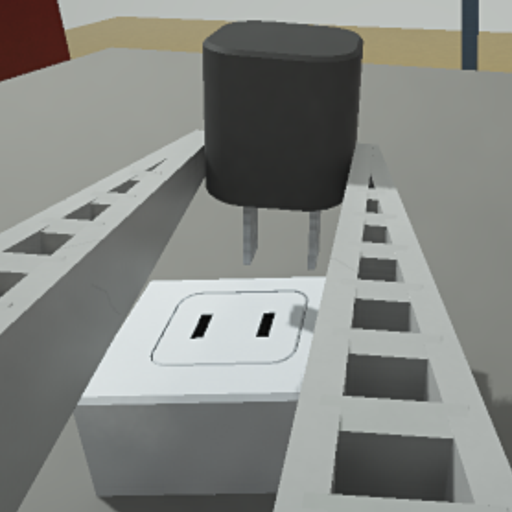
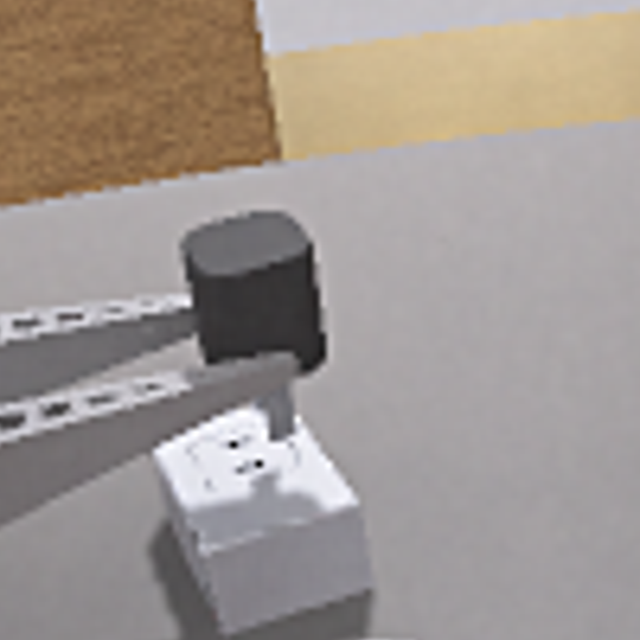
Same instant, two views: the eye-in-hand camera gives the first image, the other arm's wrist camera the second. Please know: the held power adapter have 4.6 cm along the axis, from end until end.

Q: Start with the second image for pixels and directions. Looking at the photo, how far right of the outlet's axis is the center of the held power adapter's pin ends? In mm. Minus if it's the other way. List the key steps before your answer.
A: Bottom at (275, 423), outlet at (244, 454)
Gap along the axis ≈ 10.3 mm
Pushed straight in, it lands at (283, 463)
Its miss has a component of 36.6 px right
Scale that way ≈ 4.37 px/mm
Offset = 36.6 / 4.37 = 8.4 mm
Answer: 8.4

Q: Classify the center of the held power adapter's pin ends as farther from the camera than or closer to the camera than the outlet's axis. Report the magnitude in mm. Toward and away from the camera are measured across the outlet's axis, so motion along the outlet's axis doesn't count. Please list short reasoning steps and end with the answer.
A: The second image: bottom at (275, 423), outlet at (244, 454)
The first image: bottom at (281, 259), outlet at (234, 325)
Let g be the gap along the axis, d the offset away from the second image's camera, and s the offset to the right in the second image
s ≈ 8.4 mm
In the second image it looks 5.3 mm out along the axis: 0.88 g + 0.47 d - 0.01 s = 5.3
In the first image it looks 11.1 mm across the axis (right is positive): -0.87 d + 0.5 s = 11.1
Solving: g = 10.4 mm, d = -7.9 mm
Answer: 7.9 mm closer

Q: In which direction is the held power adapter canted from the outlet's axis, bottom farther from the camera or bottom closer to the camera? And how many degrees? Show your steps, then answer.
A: If it were straight, the held power adapter would be seen about 63° from end-on
It's seen about 56° from end-on
Its rear end leans 63 - 56 = 7° closer to the camera, so its bottom points farther from the camera
Answer: 7° farther

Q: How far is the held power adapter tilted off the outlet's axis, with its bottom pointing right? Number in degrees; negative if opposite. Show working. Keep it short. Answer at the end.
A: Bottom at (275, 423)
30 mm back along its center line: (255, 307)
If it were straight, that would be at (250, 301)
The difference has a component of 3.5 px right
At about 4.71 px/mm, that's 3.5 / 4.71 = 0.7 mm
Its rear end leans asin(0.7 / 30) = 1° that way, so its bottom points left
Answer: -1
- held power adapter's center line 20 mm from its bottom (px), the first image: (284, 170)
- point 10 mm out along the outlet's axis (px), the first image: (227, 282)
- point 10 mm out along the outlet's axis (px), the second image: (235, 416)
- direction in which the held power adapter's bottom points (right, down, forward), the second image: [0.09, 0.76, 0.65]
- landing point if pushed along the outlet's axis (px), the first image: (286, 302)

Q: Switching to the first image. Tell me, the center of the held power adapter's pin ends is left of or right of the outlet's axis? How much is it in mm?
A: 10.9 mm right
